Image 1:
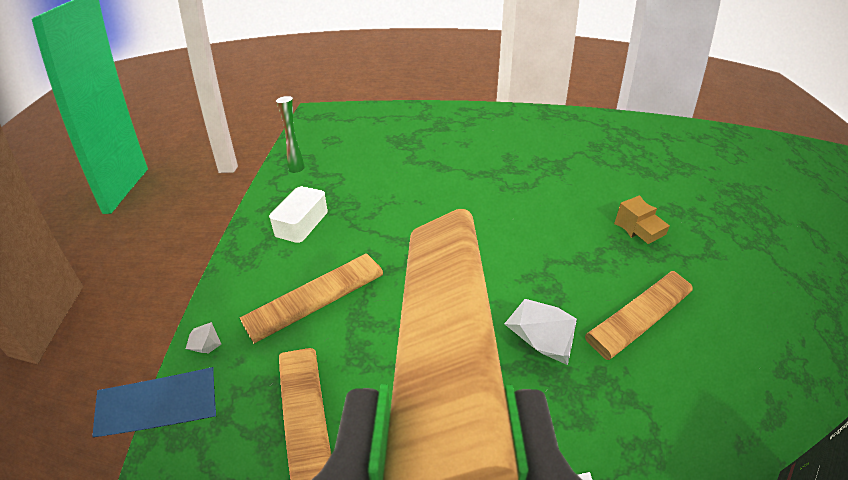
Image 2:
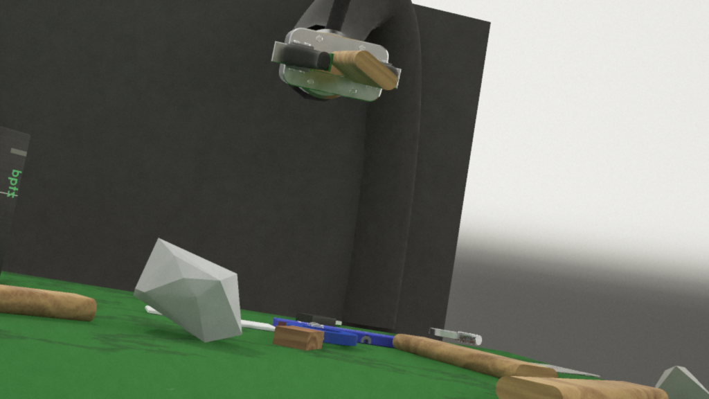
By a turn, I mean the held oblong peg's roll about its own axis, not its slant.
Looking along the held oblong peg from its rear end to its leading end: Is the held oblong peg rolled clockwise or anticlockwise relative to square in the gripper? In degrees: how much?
anticlockwise, 28°
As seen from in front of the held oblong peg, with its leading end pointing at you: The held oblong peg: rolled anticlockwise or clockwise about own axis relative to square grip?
clockwise
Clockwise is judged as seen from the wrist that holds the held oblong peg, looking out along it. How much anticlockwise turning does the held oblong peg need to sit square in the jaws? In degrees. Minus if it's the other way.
-28
